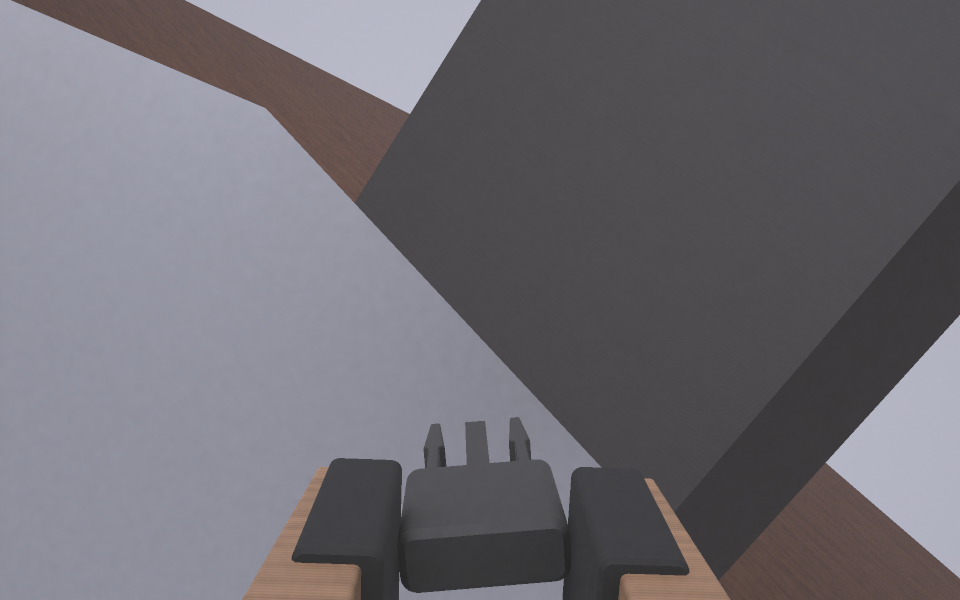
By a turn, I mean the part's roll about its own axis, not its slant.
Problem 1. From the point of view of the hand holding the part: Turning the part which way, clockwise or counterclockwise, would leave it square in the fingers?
Clockwise
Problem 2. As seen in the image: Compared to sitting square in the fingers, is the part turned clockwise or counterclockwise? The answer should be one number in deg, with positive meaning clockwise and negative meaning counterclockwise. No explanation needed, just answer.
-6.7
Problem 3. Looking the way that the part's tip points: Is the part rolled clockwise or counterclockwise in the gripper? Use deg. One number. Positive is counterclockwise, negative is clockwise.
6.7
